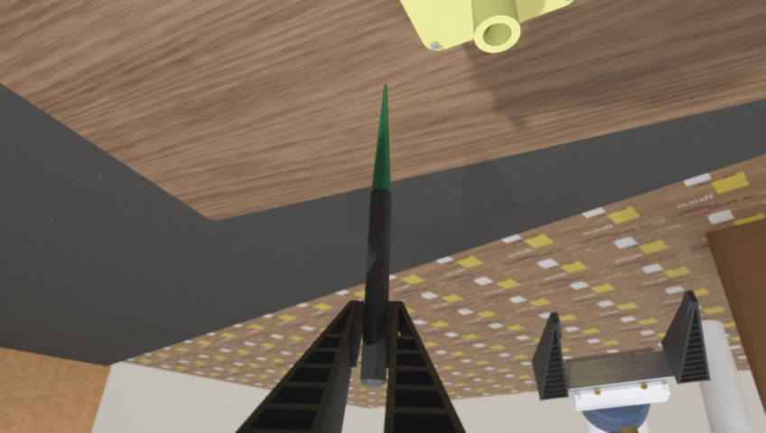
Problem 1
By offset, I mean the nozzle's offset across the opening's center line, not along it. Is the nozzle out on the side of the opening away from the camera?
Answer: Yes
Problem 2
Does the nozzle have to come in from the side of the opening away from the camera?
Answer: Yes
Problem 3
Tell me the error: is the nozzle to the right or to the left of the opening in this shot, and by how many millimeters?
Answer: To the left, 45.1 millimeters
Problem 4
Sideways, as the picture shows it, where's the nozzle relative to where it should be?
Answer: Too far left
